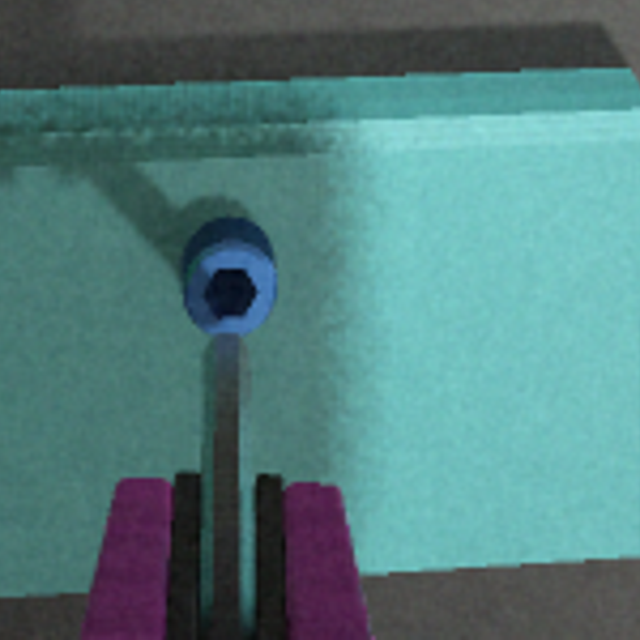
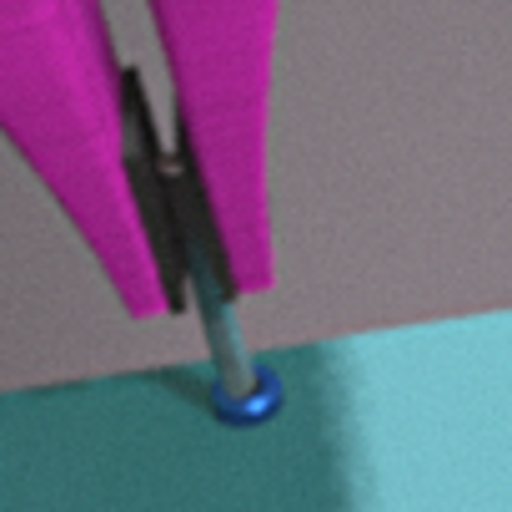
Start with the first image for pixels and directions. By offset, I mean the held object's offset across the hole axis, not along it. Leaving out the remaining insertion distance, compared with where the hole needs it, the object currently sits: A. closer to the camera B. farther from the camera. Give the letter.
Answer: B
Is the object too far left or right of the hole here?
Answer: left
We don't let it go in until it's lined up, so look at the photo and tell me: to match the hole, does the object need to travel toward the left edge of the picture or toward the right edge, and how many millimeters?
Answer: Toward the right edge, 0.7 mm
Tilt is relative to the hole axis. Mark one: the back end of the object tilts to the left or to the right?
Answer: left
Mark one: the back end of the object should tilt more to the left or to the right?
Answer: right
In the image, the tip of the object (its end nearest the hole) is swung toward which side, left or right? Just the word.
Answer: right
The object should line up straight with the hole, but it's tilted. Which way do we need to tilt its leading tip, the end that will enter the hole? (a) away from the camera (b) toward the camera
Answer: a
